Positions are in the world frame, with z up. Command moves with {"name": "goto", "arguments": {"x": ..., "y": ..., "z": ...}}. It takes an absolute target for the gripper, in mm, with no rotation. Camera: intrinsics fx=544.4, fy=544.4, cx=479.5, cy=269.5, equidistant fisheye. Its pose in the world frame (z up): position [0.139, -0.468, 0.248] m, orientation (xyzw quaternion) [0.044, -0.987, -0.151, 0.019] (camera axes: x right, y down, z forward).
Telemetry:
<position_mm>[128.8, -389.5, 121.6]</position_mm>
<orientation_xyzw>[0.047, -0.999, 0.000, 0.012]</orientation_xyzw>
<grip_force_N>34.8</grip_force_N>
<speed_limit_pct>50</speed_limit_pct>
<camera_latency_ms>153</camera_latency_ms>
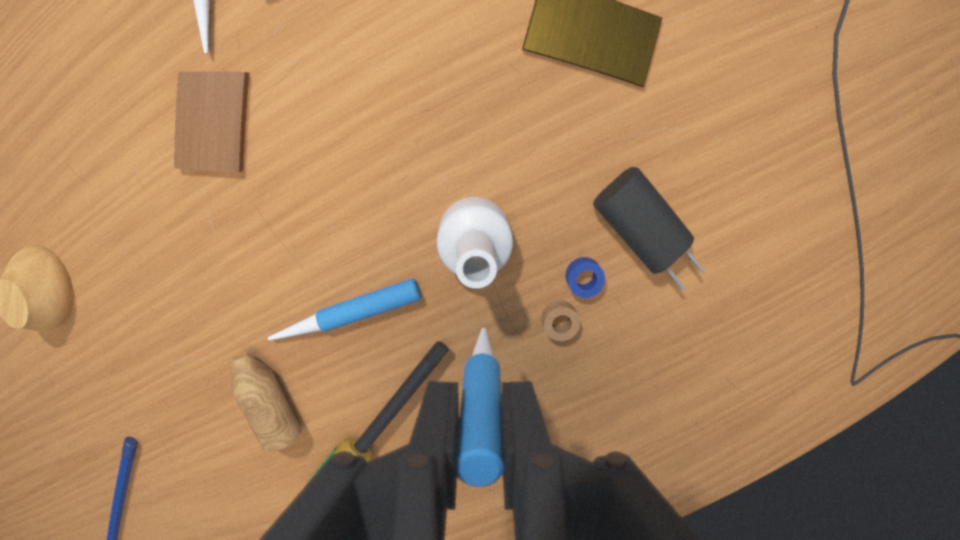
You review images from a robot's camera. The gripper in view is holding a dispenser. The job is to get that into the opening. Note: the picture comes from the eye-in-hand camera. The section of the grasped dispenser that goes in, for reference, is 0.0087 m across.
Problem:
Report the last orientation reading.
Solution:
[0.047, -0.999, 0.000, 0.012]

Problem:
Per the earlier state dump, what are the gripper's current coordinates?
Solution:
[128.8, -389.5, 121.6]

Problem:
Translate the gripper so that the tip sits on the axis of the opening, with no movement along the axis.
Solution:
{"name": "goto", "arguments": {"x": 133.2, "y": -410.2, "z": 121.6}}
